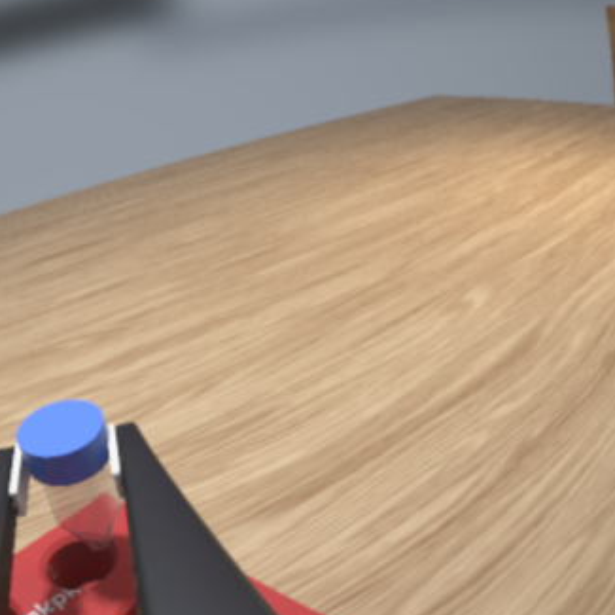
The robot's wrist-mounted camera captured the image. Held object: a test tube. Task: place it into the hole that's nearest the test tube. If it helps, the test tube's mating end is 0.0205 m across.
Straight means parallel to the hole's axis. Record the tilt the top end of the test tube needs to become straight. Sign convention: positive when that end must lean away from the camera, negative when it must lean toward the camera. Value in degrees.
3°
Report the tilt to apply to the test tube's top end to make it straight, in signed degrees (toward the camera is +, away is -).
-3°
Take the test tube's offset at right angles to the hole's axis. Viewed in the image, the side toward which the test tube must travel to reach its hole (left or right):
Left
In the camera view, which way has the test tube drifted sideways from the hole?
To the right
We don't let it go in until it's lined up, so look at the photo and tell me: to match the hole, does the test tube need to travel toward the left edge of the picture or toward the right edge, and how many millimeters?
Toward the left edge, 8.4 mm
